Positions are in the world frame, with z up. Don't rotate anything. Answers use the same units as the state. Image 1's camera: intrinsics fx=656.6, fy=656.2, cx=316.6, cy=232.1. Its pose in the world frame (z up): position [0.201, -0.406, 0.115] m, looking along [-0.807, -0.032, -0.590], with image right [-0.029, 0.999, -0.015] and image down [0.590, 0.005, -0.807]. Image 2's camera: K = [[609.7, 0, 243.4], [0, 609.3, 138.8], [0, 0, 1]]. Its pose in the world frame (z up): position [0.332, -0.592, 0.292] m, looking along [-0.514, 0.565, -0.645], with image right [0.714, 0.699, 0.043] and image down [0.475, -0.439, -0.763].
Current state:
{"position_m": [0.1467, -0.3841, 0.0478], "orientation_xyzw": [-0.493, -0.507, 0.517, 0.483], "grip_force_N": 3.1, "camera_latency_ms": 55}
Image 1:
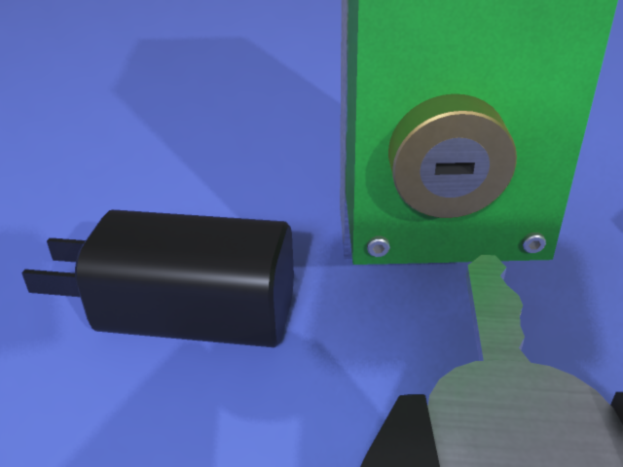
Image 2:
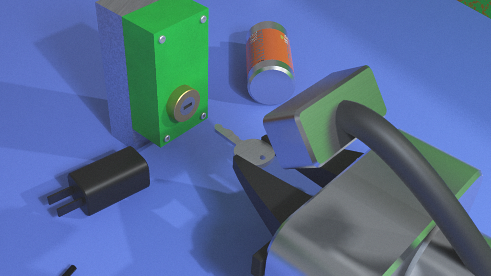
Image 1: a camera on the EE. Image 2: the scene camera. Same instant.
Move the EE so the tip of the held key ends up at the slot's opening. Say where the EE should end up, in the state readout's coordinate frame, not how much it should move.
[0.1222, -0.3863, 0.0508]
